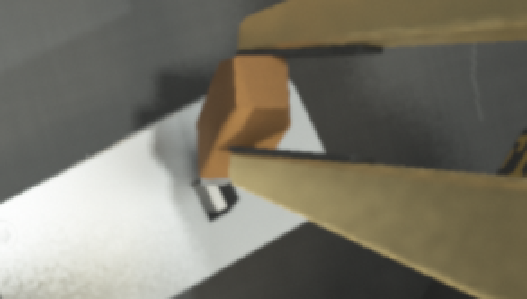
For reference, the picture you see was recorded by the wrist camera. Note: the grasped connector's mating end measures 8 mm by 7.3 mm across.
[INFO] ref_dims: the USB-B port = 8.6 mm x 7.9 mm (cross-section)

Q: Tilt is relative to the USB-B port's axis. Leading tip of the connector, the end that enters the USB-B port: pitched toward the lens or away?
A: Away
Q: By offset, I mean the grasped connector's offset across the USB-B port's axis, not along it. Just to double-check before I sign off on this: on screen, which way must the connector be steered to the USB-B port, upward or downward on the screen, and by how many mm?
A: Downward, 5.5 mm
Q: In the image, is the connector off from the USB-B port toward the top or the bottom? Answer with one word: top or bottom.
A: top
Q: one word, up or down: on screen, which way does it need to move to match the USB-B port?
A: down
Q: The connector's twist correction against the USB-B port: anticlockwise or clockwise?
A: The twist correction is anticlockwise.
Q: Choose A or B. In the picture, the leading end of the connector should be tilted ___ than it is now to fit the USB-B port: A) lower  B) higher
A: B
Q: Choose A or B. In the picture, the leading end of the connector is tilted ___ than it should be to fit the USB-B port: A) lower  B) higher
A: A
